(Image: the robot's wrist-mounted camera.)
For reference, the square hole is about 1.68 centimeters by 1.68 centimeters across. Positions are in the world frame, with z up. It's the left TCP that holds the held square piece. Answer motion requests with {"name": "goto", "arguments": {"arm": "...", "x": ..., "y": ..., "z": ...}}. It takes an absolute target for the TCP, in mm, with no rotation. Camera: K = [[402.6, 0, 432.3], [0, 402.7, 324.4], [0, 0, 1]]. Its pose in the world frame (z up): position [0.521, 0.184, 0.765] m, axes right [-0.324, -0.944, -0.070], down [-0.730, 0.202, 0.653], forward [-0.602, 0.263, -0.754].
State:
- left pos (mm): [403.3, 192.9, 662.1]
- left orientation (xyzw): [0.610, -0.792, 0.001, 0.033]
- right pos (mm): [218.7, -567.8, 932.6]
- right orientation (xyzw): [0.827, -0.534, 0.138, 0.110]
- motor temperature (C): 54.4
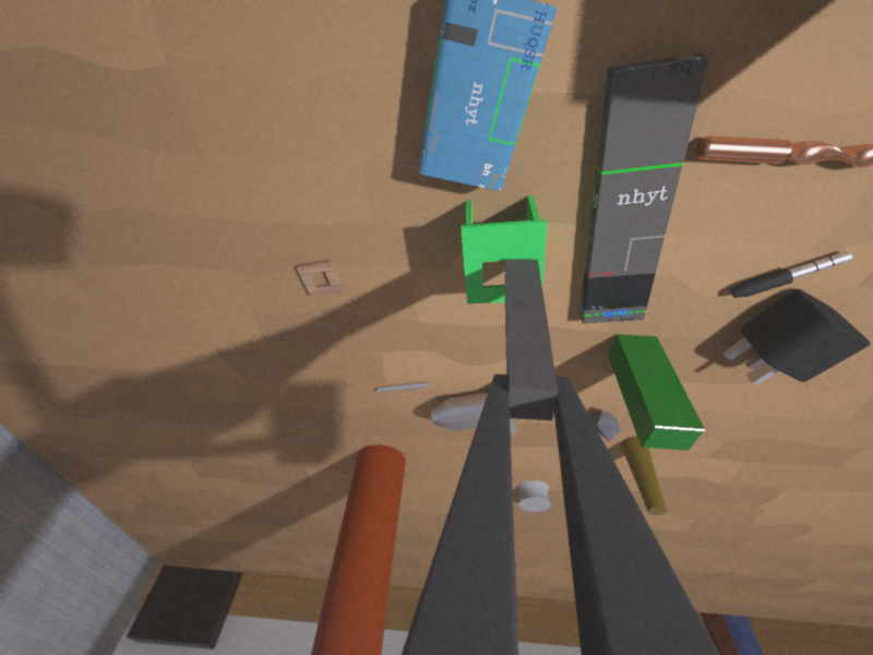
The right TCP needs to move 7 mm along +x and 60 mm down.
{"name": "goto", "arguments": {"arm": "right", "x": 225.7, "y": -567.8, "z": 872.6}}

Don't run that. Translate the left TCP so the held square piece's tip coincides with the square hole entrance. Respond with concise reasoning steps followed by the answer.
Now at [403.3, 192.9, 662.1]
Move by [0.1, 11.6, -2.8]
x: 403.3 + 0.1 = 403.4
y: 192.9 + 11.6 = 204.5
z: 662.1 - 2.8 = 659.3
=> {"name": "goto", "arguments": {"arm": "left", "x": 403.4, "y": 204.5, "z": 659.3}}
